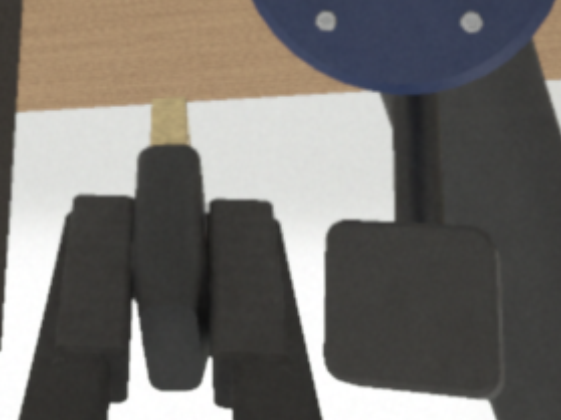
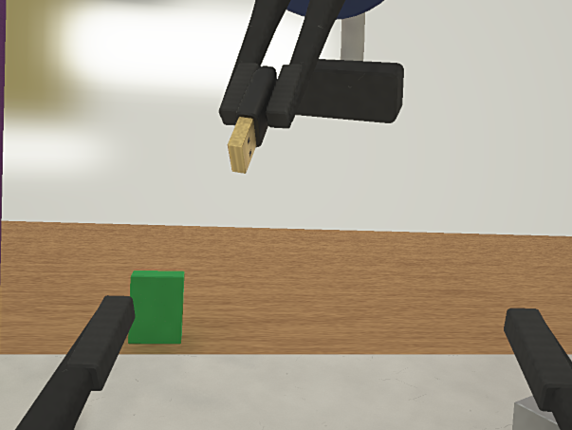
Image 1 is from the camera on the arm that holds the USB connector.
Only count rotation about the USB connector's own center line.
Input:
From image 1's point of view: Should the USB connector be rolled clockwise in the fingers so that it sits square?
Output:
Yes

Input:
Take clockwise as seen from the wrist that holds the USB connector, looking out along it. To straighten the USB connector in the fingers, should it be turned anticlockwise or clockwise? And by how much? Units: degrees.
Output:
6° clockwise

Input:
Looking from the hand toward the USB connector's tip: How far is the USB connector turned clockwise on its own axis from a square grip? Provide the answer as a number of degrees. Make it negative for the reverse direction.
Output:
-6

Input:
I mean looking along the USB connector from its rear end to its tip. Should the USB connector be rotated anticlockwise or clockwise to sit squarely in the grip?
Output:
Clockwise
